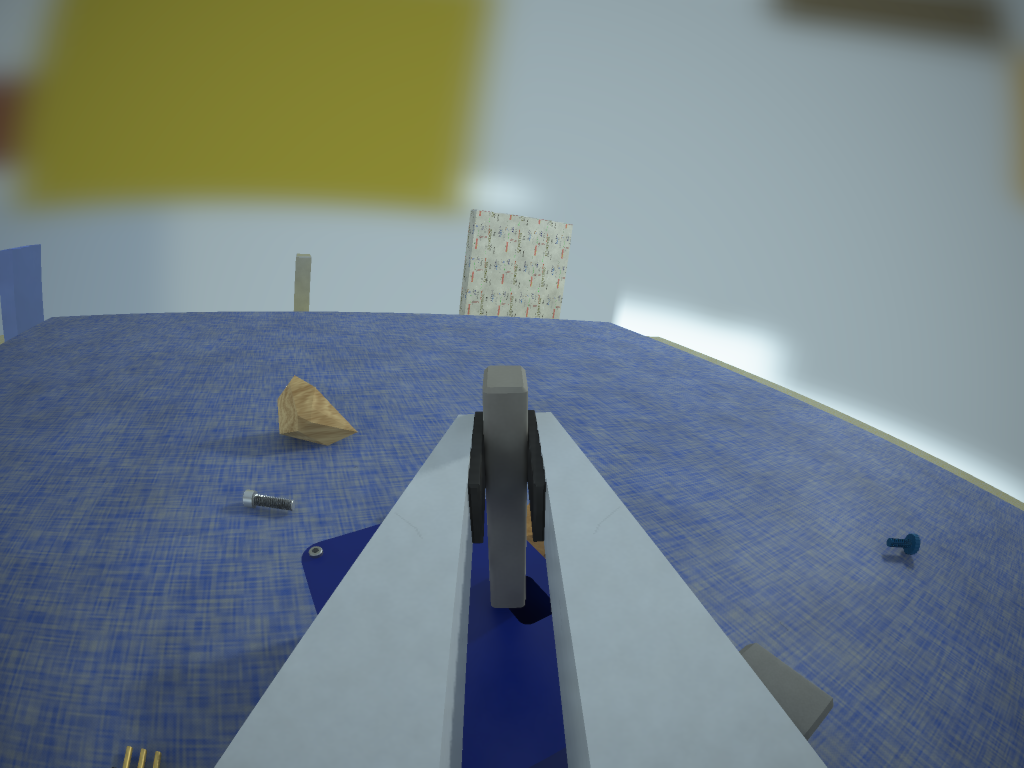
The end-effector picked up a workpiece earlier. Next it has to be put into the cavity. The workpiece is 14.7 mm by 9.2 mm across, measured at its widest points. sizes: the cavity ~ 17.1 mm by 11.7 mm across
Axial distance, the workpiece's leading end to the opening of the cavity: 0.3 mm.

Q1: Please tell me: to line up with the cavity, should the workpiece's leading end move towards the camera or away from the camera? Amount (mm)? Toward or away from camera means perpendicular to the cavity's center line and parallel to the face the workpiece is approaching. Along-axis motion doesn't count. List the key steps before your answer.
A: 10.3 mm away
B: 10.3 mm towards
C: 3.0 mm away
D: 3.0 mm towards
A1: Tip at [507, 590], cavity at [525, 599]
Gap along the axis ≈ 0.3 mm
Pushed straight in, it lands at [507, 591]
Its miss has a component of 7.8 px away from the camera
Scale that way ≈ 2.6 px/mm
Offset = 7.8 / 2.6 = 3.0 mm
Final answer: D

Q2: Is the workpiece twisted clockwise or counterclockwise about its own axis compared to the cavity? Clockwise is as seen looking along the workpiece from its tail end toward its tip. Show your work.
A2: Across its tip, its midline runs from [494, 591] to [520, 590]
Matched to the cavity, that would run from [496, 595] to [518, 586]
So it's rolled about 30° clockwise
Final answer: Clockwise

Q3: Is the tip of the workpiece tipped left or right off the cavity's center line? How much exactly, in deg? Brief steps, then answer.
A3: Tip at [507, 590]
50 mm back along its center line: [505, 434]
If it were straight, that would be at [503, 436]
The difference has a component of 2.5 px right
At about 4.5 px/mm, that's 2.5 / 4.5 = 0.6 mm
Its tail end leans asin(0.6 / 50) = 1° that way, so its tip points left
Final answer: 1 deg left

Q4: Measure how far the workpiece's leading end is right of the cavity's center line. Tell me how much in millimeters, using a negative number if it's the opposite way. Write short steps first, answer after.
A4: Tip at [507, 590], cavity at [525, 599]
Gap along the axis ≈ 0.3 mm
Pushed straight in, it lands at [507, 591]
Its miss has a component of 18.1 px left
Scale that way ≈ 3.61 px/mm
Offset = 18.1 / 3.61 = 5.0 mm
Final answer: -5.0

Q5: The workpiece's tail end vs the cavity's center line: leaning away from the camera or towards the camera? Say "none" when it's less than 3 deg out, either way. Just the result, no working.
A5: none

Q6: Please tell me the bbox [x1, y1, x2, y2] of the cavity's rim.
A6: [492, 573, 561, 627]

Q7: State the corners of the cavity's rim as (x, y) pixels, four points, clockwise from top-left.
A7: [492, 588], [527, 573], [561, 609], [524, 627]

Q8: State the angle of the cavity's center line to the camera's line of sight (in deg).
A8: 41

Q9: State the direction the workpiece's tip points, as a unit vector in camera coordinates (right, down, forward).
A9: [0.01, 0.93, 0.37]

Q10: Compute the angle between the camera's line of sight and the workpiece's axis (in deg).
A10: 43
